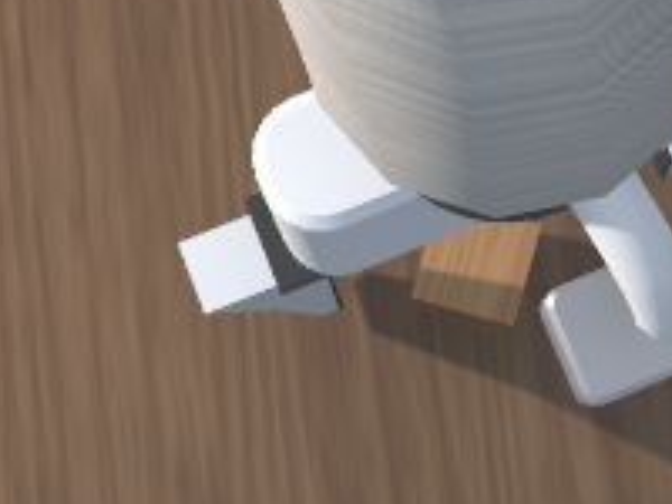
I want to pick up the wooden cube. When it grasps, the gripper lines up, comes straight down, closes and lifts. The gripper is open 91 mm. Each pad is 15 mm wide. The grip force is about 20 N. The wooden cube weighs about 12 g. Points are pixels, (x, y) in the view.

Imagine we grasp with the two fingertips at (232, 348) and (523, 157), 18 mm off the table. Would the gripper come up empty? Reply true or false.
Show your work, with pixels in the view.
Way in: clear.
The fingers overlap it by 9 mm from their tips.
They meet a corner or a slope.
That's too steep for friction to hold.
Answer: true
